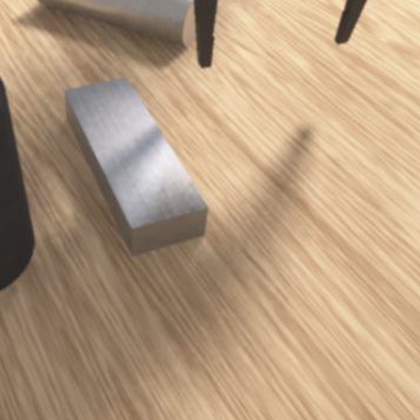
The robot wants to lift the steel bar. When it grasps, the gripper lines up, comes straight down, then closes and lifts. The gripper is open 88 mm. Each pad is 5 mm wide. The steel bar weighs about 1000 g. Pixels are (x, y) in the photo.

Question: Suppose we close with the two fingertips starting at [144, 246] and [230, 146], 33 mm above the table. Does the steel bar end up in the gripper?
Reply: No
